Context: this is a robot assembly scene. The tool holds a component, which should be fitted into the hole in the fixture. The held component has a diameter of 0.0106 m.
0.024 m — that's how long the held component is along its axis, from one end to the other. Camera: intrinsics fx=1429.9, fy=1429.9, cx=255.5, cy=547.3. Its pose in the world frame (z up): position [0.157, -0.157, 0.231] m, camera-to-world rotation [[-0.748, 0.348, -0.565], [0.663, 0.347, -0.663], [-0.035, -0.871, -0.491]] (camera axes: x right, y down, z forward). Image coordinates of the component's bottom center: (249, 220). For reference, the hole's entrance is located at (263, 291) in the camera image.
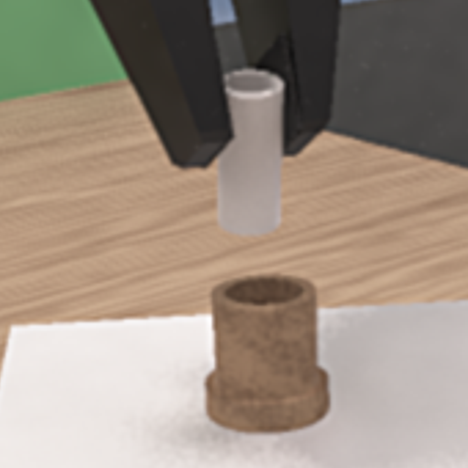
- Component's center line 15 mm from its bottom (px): (249, 136)
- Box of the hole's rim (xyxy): [224, 278, 303, 305]
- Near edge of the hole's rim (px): (264, 305)
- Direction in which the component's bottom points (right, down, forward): [-0.01, 0.76, 0.64]
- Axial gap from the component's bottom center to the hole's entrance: 13 mm
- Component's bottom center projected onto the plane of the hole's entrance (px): (251, 293)
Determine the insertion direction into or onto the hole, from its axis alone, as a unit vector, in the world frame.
[0.00, 0.00, -1.00]
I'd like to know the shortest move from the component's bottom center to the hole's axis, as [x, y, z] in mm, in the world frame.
[-2.2, 0.7, 0.0]
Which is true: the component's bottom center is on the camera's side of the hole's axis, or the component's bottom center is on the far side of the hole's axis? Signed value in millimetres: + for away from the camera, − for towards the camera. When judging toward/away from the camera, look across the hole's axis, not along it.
-1
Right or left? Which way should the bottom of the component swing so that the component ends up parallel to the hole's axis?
Right
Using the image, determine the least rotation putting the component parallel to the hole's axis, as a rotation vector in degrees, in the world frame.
[10, -5, 0]
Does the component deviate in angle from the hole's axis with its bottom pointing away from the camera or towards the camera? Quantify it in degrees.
11° away
